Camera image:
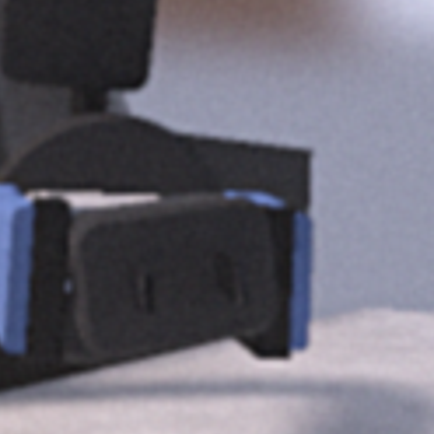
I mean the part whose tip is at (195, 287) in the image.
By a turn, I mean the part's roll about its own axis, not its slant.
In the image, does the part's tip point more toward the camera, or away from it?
toward

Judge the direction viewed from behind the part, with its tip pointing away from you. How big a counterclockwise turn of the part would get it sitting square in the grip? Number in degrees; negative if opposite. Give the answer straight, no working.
10

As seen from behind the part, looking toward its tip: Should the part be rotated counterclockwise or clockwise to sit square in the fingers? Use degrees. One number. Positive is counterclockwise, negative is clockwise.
10

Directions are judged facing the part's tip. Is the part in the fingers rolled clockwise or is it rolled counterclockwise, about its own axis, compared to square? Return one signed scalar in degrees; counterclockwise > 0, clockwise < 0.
10

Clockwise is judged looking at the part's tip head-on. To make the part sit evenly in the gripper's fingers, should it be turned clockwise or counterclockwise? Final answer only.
clockwise
